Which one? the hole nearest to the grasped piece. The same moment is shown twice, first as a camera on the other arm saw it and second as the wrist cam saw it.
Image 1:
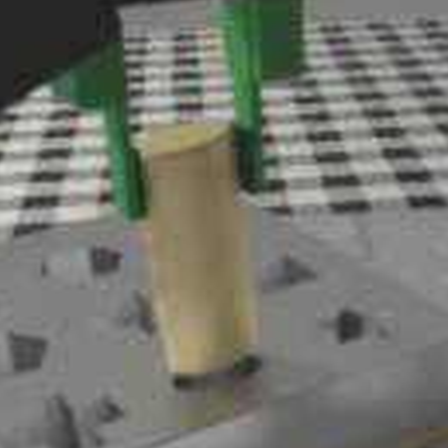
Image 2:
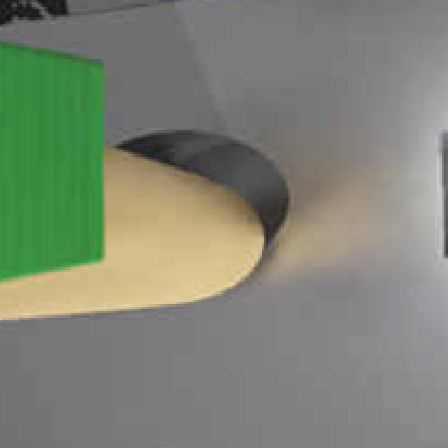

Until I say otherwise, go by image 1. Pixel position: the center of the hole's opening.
[217, 371]

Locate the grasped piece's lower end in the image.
[214, 355]

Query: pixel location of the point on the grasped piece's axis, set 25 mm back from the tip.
[204, 286]

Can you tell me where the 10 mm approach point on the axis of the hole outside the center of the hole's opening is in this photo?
[214, 342]

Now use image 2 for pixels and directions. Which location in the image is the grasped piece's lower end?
[150, 236]

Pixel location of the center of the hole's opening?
[174, 201]

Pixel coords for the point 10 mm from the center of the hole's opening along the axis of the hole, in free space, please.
[135, 203]

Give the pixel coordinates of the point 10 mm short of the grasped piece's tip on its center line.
[115, 233]

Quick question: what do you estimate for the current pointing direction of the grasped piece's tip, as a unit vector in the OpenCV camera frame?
[0.26, 0.13, 0.96]

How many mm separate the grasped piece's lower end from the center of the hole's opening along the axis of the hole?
3.3 mm

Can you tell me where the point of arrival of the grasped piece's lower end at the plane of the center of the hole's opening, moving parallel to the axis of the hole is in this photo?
[162, 235]

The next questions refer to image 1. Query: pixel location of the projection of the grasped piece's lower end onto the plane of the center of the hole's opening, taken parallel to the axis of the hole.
[215, 364]

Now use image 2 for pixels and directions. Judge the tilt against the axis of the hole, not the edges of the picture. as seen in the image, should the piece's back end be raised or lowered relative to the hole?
it should be lowered.

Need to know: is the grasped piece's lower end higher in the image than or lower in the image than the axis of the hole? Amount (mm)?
4.2 mm lower

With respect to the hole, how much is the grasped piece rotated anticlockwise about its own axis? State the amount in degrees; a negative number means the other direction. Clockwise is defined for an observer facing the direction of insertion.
-2.2

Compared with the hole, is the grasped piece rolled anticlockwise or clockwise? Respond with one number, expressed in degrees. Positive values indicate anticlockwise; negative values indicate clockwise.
-2.2

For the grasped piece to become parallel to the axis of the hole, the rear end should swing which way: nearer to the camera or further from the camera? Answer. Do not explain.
Further

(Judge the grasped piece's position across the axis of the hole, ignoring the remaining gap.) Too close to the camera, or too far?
Too far.
